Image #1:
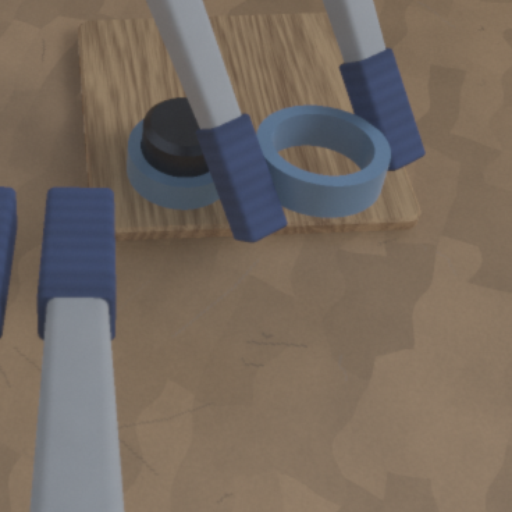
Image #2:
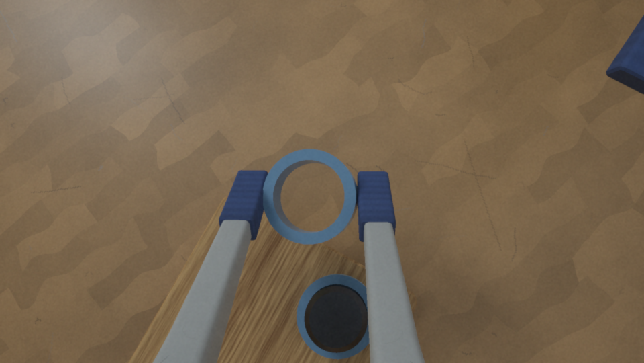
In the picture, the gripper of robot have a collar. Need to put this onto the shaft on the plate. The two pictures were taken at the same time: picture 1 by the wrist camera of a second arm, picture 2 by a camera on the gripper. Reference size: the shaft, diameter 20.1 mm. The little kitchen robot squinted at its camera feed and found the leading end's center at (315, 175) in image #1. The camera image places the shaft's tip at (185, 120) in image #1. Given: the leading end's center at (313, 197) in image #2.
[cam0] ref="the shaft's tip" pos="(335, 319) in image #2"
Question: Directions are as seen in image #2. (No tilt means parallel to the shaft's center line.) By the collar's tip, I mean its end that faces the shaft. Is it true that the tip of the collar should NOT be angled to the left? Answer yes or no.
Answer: no
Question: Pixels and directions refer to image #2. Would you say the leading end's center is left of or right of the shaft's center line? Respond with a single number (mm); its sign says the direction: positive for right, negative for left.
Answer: -6.0
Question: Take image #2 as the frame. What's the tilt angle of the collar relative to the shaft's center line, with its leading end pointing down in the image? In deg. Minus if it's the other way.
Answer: -6
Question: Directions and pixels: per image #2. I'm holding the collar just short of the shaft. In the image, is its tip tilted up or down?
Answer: Up
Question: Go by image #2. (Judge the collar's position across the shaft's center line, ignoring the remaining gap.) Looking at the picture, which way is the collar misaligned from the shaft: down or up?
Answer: Up
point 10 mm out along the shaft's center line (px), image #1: (189, 89)
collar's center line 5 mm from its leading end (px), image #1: (319, 156)
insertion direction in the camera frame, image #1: [0.01, 0.65, 0.76]
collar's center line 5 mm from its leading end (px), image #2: (310, 196)
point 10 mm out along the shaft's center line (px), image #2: (334, 324)
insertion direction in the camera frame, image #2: [0.06, 0.19, 0.98]
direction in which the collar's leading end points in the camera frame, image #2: [0.15, 0.07, 0.99]
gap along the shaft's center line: 11.8 mm
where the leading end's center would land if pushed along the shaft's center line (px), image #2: (317, 202)
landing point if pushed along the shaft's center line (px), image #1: (305, 212)
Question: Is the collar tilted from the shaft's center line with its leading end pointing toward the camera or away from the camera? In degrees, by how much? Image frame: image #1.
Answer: toward, 8°
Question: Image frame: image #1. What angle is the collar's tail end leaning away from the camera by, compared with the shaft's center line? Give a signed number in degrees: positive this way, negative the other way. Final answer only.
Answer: 8
